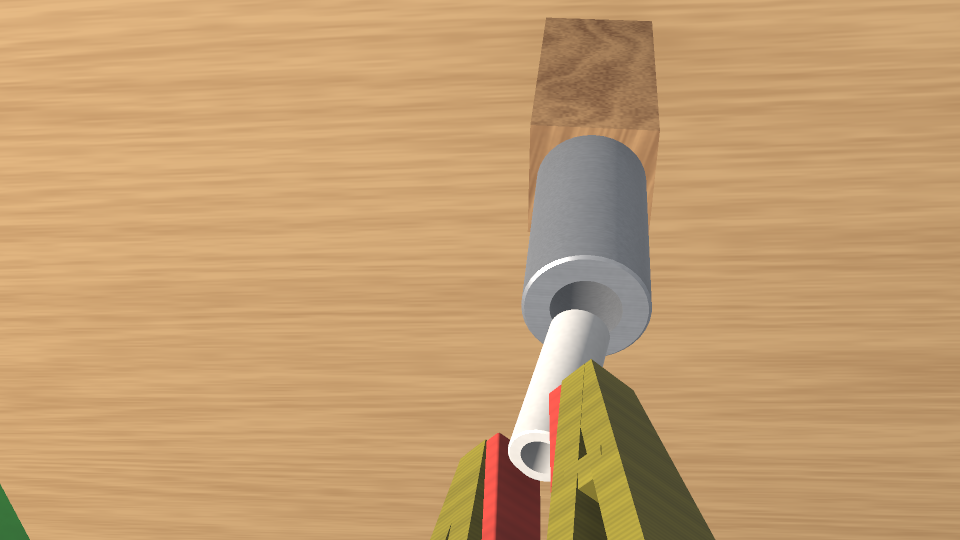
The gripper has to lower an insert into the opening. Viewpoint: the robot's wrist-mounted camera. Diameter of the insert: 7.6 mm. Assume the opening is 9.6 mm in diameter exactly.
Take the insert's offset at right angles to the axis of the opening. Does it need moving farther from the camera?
Yes.

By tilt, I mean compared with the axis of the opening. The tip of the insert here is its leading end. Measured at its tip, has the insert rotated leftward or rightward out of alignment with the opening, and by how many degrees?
Rightward, 9°

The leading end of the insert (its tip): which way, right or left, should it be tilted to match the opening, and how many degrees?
Left, 9°

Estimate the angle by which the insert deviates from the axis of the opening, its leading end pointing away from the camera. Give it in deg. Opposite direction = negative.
1

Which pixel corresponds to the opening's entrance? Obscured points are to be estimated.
(586, 310)

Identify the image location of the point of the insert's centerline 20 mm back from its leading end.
(544, 447)

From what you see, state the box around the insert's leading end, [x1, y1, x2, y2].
[549, 309, 609, 358]

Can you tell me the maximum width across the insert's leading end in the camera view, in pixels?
62 px

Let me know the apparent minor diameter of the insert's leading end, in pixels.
47 px

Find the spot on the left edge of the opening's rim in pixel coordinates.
(549, 308)

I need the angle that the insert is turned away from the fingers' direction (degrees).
13 degrees

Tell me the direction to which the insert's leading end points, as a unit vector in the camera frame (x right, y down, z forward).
[0.26, -0.56, 0.79]

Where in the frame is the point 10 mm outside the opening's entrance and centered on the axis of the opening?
(584, 359)

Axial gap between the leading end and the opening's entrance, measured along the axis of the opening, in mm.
9 mm

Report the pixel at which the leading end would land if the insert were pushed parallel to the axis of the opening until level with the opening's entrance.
(581, 292)

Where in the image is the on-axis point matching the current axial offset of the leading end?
(584, 352)

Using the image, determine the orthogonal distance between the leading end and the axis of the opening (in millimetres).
3 mm
